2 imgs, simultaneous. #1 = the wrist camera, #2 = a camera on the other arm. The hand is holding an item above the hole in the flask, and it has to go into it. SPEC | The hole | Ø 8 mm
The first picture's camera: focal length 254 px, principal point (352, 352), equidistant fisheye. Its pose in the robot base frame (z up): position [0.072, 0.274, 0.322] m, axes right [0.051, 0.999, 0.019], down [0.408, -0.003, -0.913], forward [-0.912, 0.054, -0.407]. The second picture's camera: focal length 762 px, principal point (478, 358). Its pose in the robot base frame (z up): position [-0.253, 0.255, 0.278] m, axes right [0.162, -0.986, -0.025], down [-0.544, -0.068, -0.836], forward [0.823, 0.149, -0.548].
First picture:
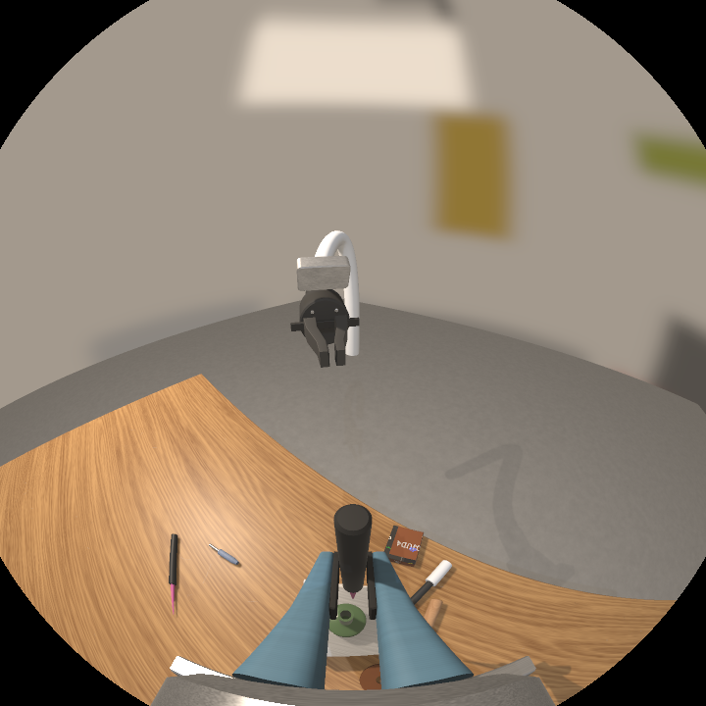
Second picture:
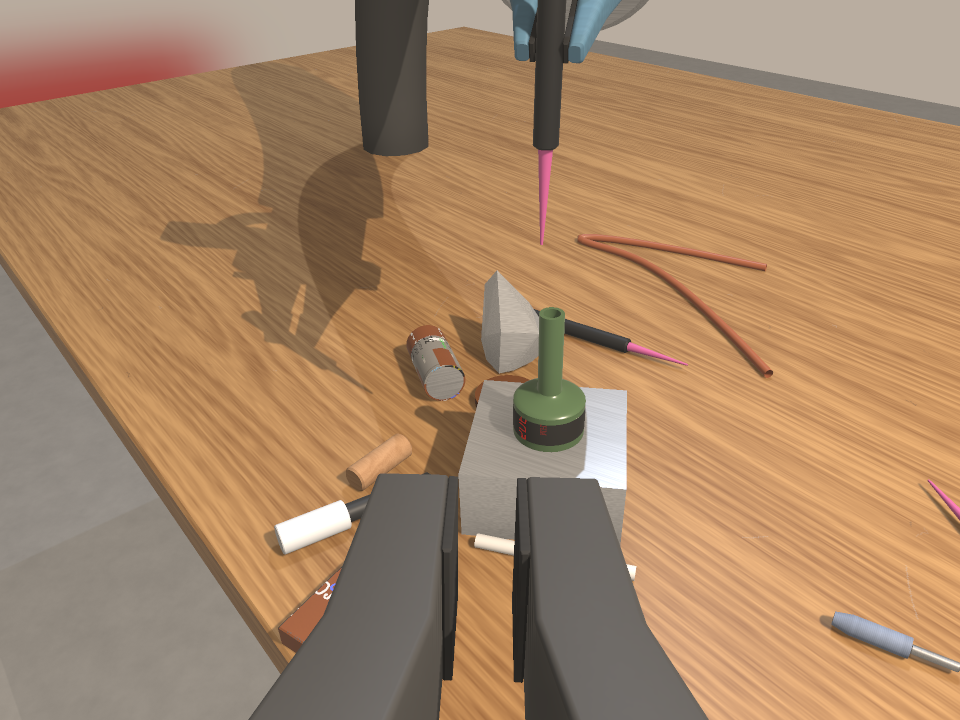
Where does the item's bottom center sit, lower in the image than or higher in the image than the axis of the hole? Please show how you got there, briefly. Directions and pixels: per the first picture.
Bottom at (353, 598), hole at (345, 614)
Gap along the axis ≈ 37.0 mm
Pushed straight in, it lands at (352, 606)
Its miss has a component of 8.7 px toward the top of the picture
Scale that way ≈ 1.15 px/mm
Offset = 8.7 / 1.15 = 7.6 mm
Answer: Higher
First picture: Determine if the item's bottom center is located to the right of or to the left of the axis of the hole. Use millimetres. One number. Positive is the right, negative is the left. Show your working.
Bottom at (353, 598), hole at (345, 614)
Gap along the axis ≈ 37.0 mm
Pushed straight in, it lands at (352, 606)
Its miss has a component of 6.2 px to the right
Scale that way ≈ 1.39 px/mm
Offset = 6.2 / 1.39 = 4.5 mm
Answer: 4.5
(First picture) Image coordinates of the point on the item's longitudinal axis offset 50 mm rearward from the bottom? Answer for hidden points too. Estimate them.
(353, 580)
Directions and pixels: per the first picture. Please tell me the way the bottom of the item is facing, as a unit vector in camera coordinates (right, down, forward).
[0.00, 0.91, 0.40]
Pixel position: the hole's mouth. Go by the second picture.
(552, 313)
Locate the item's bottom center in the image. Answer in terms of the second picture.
(541, 244)
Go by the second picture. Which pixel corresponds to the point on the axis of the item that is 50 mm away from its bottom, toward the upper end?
(546, 124)
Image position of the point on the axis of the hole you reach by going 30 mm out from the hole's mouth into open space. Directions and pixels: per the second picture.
(554, 252)
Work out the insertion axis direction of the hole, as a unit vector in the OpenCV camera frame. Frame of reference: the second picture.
[0.02, 0.84, 0.55]
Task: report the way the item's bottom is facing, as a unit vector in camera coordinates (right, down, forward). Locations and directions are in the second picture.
[0.01, 0.83, 0.55]
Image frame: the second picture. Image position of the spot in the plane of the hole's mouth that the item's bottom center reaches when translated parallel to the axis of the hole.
(539, 320)
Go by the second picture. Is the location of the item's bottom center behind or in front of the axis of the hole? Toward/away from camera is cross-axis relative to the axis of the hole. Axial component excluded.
In front
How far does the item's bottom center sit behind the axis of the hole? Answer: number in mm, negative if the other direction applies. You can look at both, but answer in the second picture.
-6.9
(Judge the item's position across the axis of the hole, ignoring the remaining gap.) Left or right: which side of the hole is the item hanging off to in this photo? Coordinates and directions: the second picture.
left
